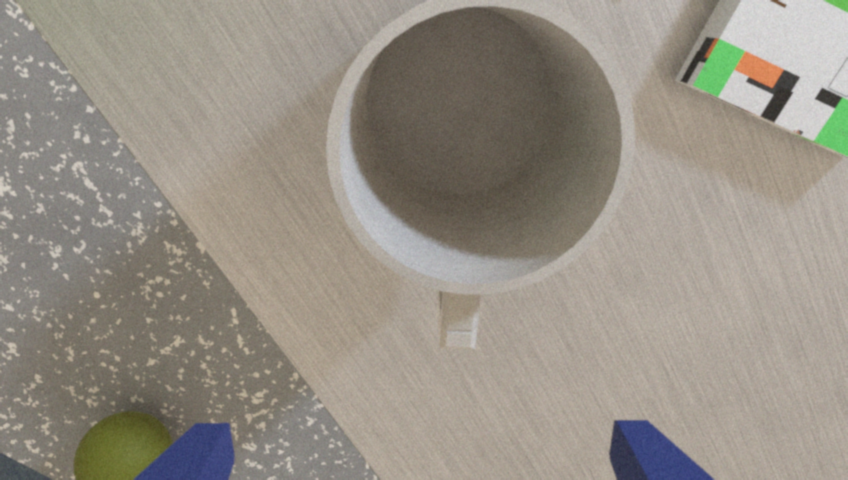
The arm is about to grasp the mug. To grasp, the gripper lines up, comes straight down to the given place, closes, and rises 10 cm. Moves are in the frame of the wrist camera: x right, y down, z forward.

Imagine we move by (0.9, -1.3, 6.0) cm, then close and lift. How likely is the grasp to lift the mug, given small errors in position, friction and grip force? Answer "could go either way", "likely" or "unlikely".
could go either way
